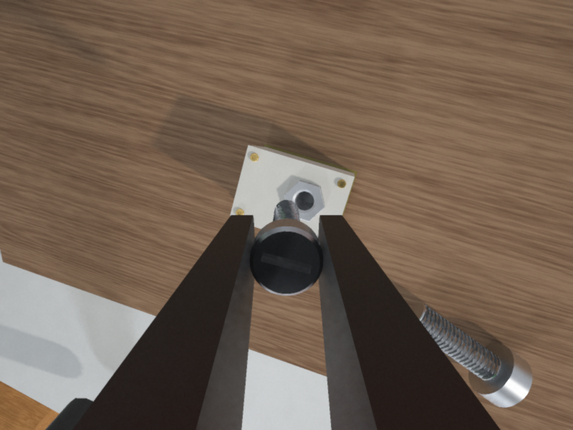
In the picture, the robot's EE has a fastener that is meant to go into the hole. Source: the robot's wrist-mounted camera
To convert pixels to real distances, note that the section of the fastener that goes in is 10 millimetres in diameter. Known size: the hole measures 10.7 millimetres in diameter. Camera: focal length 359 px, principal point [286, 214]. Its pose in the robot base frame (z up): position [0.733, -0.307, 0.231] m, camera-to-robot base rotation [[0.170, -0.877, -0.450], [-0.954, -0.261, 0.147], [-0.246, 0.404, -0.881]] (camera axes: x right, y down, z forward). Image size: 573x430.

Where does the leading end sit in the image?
[286, 211]
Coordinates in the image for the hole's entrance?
[304, 201]
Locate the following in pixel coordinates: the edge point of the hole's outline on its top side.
[304, 191]
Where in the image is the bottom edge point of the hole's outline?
[304, 210]
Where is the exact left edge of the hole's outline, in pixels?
[294, 201]
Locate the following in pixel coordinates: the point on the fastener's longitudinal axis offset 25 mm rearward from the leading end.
[286, 228]
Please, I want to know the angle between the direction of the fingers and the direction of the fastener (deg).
15.9
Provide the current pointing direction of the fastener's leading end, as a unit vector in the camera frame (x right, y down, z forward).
[0.00, -0.24, 0.97]
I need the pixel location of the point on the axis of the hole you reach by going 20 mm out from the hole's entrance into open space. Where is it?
[298, 206]
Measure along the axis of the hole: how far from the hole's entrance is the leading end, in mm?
Unclear when looking along the axis: roughly 50 to 71 mm. A look from the side would help.
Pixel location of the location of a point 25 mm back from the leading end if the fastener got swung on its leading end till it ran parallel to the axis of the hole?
[273, 222]
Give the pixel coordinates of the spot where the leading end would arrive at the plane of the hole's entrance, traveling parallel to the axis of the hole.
[303, 196]
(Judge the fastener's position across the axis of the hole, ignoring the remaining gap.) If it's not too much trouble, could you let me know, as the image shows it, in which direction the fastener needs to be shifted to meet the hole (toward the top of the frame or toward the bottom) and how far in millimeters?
Toward the bottom of the frame, 2.5 mm
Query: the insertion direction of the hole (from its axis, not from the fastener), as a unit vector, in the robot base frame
[-0.27, 0.01, -0.96]
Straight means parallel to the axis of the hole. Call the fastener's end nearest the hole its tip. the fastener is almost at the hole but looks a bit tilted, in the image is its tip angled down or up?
its tip is angled up.
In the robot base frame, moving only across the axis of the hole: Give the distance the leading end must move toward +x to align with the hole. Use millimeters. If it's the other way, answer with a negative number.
-2.3
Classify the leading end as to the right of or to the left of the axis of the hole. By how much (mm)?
0.2 mm left
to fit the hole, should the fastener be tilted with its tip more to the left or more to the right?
right
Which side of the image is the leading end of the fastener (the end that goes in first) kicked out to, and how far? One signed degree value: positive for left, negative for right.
10.3°
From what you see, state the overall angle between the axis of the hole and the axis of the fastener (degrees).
11.4
